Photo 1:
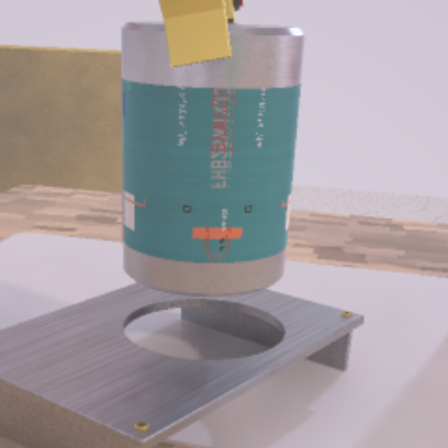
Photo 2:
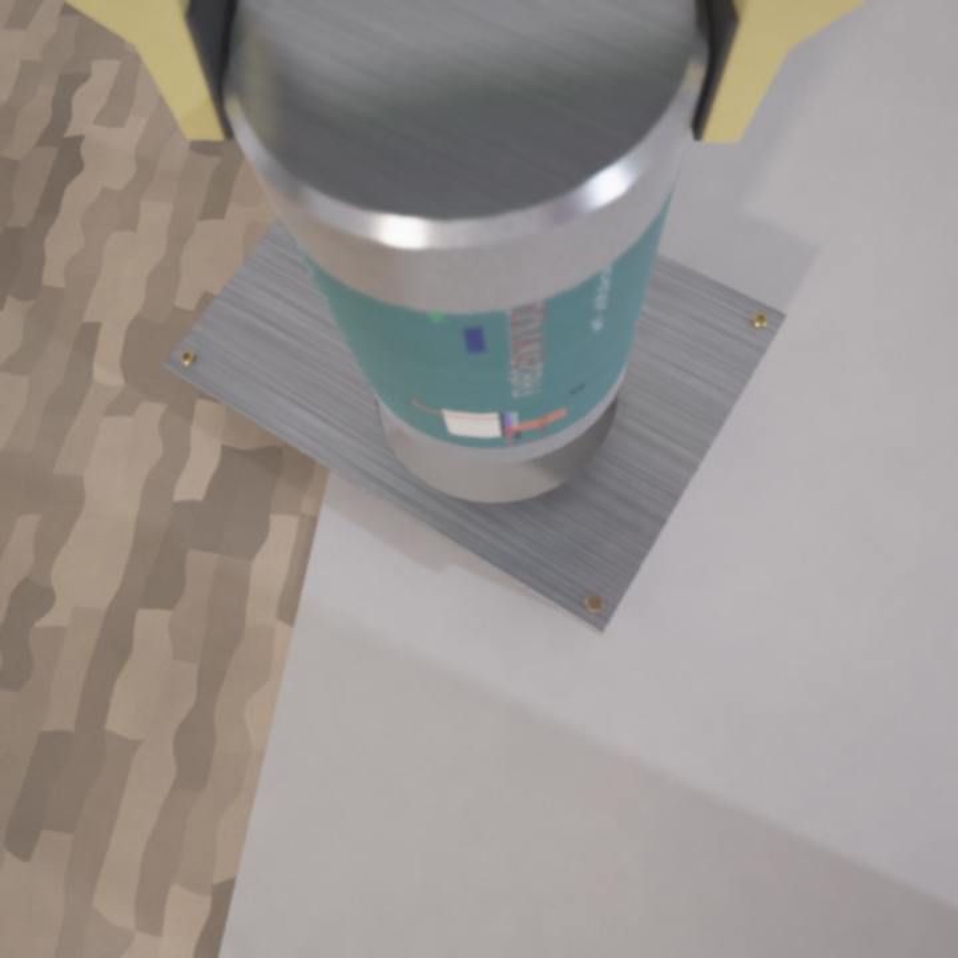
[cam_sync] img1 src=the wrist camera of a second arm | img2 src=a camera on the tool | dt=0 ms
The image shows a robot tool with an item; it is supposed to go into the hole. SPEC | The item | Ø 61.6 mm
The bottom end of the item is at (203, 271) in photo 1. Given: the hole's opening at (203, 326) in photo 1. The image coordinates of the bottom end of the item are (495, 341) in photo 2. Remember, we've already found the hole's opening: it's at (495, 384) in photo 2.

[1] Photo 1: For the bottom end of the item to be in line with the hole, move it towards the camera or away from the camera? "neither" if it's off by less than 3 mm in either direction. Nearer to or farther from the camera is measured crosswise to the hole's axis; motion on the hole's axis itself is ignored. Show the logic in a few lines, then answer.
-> Photo 1: lower end at (203, 271), hole at (203, 326)
Photo 2: lower end at (495, 341), hole at (495, 384)
Let g be the gap along the axis, d the offset away from photo 1's camera, and s the offset to the right in photo 1
s ≈ -1.1 mm
In photo 1 it looks 20.9 mm out along the axis: 0.93 g + 0.37 d = 20.9
In photo 2 it looks 1.4 mm across the axis (right is positive): 1.0 d - 0.04 s = 1.4
Solving: g = 21.9 mm, d = 1.4 mm
Answer: neither
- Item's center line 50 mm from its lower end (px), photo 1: (208, 135)
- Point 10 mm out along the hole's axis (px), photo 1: (204, 302)
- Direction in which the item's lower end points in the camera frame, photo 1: [-0.03, 0.89, 0.45]
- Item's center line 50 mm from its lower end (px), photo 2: (479, 205)
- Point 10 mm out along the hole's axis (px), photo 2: (493, 368)
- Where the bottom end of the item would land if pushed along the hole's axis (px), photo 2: (500, 380)
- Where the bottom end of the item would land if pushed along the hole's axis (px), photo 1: (201, 325)
